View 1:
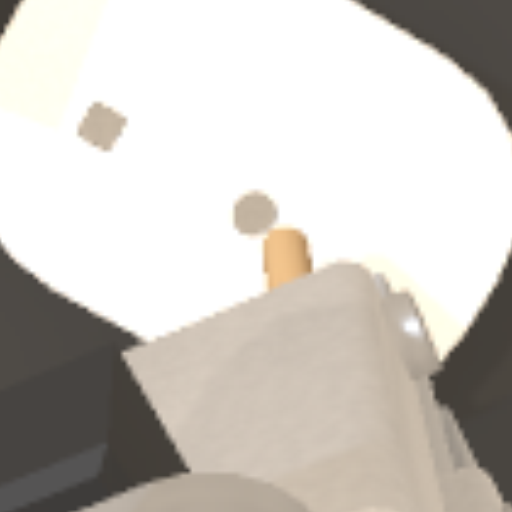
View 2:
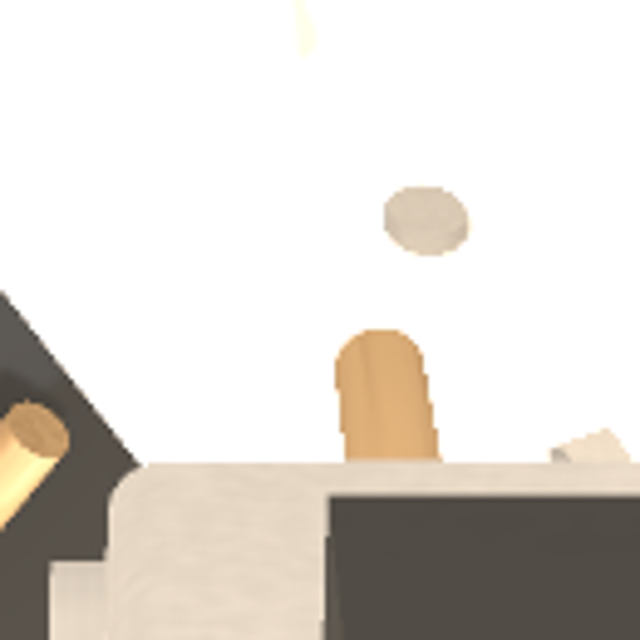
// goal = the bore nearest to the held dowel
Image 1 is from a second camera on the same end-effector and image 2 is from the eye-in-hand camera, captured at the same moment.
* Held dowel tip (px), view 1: (285, 247)
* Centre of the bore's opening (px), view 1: (255, 214)
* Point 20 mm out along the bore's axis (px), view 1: (284, 252)
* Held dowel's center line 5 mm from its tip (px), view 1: (288, 272)
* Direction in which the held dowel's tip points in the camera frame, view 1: [0.00, -0.44, 0.90]
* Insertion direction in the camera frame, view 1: [-0.08, -0.17, 0.98]
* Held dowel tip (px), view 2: (379, 368)
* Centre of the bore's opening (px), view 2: (425, 222)
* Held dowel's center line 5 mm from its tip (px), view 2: (386, 417)
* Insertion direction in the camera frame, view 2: [0.19, -0.61, 0.77]
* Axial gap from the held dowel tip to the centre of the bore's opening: 13.5 mm
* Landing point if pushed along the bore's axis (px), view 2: (414, 203)
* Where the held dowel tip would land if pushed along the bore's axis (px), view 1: (265, 222)
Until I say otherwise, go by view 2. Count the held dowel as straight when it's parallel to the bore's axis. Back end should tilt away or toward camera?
away
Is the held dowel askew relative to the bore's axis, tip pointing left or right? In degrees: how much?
Left, 9°
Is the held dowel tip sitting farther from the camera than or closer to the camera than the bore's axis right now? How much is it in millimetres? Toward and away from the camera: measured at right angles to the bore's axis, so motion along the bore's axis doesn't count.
Closer, 1.1 mm
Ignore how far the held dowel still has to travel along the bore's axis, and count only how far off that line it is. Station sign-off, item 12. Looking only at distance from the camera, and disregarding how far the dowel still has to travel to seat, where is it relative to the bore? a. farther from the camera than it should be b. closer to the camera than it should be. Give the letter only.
b
